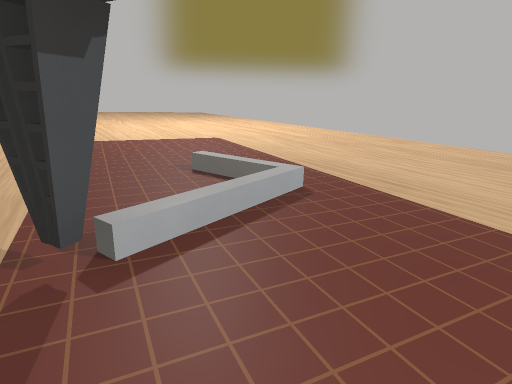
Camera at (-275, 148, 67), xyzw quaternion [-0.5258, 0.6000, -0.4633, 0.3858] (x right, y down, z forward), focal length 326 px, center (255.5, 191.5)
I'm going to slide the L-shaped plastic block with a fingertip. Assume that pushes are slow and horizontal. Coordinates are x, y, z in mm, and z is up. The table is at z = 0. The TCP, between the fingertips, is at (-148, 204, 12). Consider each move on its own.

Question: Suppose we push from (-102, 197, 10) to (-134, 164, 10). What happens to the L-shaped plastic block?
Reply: It slides, and turns counterclockwise by about 15° (seen from above).

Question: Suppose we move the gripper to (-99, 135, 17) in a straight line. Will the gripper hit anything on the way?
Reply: Yes.

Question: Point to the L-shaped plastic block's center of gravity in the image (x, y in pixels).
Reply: (232, 182)

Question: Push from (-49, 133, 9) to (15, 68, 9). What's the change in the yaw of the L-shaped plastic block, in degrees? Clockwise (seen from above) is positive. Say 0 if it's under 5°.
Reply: 0

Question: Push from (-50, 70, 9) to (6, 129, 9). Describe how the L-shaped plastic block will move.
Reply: It slides, and turns counterclockwise by about 35° (seen from above).

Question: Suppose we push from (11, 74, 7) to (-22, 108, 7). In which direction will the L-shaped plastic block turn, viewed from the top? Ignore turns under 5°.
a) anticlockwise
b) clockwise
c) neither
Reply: c
